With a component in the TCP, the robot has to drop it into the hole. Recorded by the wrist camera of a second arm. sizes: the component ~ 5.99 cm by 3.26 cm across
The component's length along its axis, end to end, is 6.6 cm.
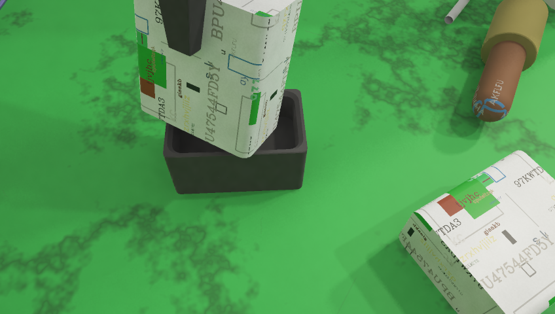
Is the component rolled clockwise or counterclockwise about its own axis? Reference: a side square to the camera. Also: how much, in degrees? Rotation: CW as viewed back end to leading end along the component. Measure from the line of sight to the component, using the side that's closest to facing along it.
30.9° clockwise
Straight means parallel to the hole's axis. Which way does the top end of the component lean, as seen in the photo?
Right
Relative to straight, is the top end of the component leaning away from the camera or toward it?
It leans 11.6 degrees away from the camera.
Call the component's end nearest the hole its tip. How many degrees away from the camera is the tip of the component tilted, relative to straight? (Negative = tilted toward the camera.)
-11.6°
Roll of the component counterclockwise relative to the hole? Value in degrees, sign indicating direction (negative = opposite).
-31.5
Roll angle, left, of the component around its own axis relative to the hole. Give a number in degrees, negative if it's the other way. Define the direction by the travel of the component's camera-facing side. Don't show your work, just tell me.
31.5
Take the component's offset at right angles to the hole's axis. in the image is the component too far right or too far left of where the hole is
too far left
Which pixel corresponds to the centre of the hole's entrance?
(235, 120)
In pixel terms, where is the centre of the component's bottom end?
(209, 116)
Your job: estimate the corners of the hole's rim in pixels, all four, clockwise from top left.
(175, 97), (294, 93), (300, 146), (170, 151)
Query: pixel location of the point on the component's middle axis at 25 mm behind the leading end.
(212, 71)
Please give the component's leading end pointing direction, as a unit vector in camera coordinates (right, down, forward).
[-0.16, 0.72, 0.68]
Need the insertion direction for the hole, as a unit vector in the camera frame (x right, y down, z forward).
[-0.02, 0.55, 0.83]
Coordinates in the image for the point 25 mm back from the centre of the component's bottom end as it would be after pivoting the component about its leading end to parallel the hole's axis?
(203, 79)
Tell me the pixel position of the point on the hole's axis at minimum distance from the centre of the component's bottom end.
(234, 114)
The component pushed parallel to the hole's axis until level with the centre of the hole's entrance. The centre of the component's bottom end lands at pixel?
(211, 122)
